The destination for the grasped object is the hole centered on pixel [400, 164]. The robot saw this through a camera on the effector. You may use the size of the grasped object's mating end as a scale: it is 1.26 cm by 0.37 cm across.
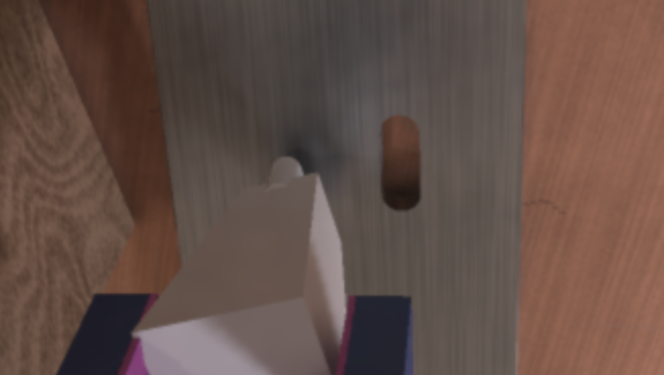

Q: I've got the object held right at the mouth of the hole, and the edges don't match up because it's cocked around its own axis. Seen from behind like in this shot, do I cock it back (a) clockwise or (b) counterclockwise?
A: a
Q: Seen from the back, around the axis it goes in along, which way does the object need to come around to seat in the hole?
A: Clockwise
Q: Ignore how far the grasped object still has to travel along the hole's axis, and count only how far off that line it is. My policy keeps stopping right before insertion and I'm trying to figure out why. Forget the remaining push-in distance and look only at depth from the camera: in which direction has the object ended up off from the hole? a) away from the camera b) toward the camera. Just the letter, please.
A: a
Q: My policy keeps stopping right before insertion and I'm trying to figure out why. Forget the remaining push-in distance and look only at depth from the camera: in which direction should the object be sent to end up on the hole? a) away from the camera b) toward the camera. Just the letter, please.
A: b
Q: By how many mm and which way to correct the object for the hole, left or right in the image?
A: 12.8 mm right
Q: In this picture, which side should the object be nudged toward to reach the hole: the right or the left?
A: It should be nudged toward the right.
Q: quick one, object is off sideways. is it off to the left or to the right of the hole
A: to the left
